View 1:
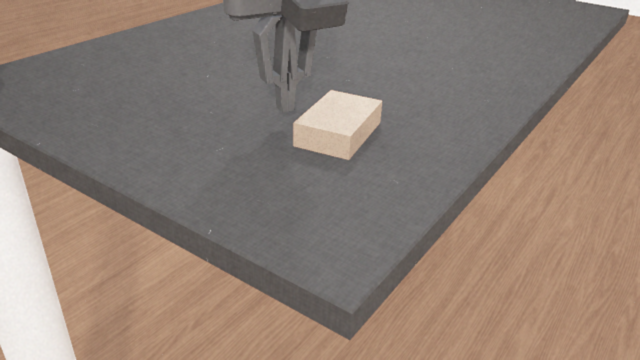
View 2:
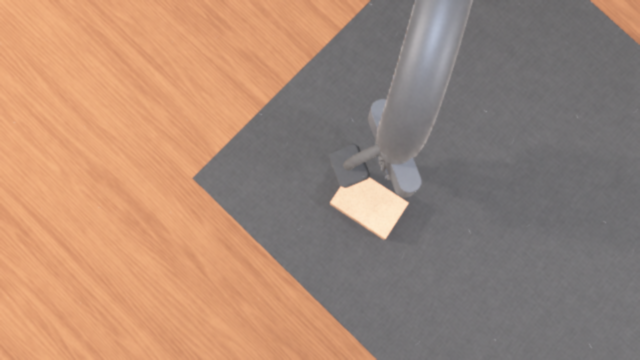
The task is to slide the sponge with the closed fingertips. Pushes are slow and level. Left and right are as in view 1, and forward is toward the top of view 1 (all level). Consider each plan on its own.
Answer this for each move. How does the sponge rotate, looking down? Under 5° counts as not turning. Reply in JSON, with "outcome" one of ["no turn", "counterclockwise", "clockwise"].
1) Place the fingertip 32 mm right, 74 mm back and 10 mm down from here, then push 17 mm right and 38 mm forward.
{"outcome": "no turn"}
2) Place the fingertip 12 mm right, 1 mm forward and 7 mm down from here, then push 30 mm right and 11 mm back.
{"outcome": "no turn"}
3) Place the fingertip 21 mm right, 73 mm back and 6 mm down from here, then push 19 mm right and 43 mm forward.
{"outcome": "clockwise"}
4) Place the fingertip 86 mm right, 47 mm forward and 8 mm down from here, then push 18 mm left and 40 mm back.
{"outcome": "no turn"}
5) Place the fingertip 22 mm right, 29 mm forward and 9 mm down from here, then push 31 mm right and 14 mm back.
{"outcome": "clockwise"}
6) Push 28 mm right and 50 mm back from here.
{"outcome": "counterclockwise"}
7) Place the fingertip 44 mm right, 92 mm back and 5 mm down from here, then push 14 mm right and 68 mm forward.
{"outcome": "no turn"}
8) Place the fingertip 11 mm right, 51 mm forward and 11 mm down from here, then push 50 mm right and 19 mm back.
{"outcome": "clockwise"}
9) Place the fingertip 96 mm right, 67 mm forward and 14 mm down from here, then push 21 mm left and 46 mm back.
{"outcome": "no turn"}
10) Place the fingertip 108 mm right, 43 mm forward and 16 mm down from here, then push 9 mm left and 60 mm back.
{"outcome": "clockwise"}
